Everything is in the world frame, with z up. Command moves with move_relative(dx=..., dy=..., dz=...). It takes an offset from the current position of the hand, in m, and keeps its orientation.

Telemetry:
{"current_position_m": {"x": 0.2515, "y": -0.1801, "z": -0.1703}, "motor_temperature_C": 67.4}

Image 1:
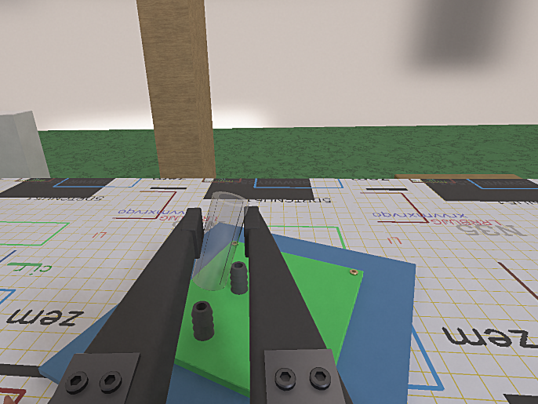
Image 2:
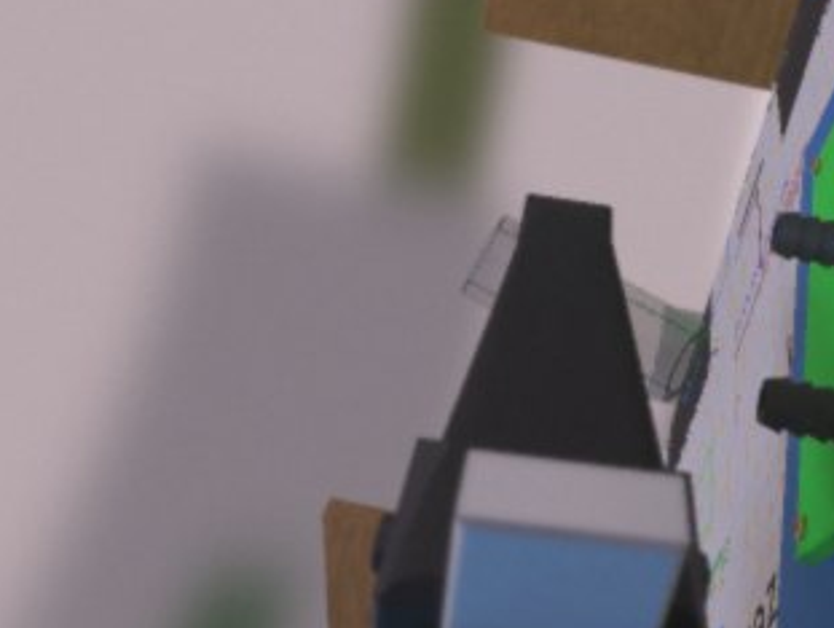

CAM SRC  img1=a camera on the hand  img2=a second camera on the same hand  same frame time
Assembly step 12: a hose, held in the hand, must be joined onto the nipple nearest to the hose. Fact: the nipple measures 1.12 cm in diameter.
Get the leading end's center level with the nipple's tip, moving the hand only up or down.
move_relative(dx=0.0000, dy=0.0000, dz=-0.0164)

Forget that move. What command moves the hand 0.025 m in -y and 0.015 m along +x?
move_relative(dx=0.0150, dy=-0.0250, dz=0.0000)
